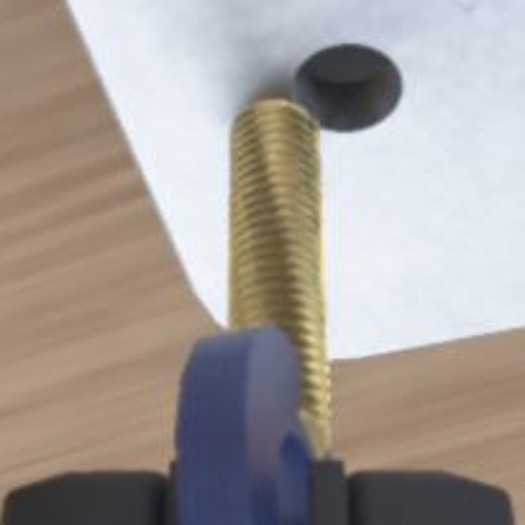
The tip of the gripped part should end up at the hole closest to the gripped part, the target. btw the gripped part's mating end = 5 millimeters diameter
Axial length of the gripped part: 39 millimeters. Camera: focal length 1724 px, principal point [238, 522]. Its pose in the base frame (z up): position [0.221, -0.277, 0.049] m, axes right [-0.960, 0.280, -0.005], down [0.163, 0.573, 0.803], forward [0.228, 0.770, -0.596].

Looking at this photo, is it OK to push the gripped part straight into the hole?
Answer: Not yet. Shift the gripped part 4 mm right and 3 mm to the near side. Then push it straight in.
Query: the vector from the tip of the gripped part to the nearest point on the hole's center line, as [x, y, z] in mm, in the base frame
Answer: [-4.4, -1.7, 0.0]
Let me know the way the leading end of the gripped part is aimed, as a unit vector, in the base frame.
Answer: [0.00, 0.00, -1.00]
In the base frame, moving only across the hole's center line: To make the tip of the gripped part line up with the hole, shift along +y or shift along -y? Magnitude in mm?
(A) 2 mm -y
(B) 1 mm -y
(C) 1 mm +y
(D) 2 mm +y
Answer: A
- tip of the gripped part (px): [274, 133]
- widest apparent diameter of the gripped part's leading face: 90 px
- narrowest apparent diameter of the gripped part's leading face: 69 px
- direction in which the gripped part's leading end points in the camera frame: [0.01, -0.80, 0.60]
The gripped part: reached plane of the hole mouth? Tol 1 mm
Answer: yes
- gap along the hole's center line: 0 mm
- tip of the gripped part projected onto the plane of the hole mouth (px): [274, 131]
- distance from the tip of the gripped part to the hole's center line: 5 mm
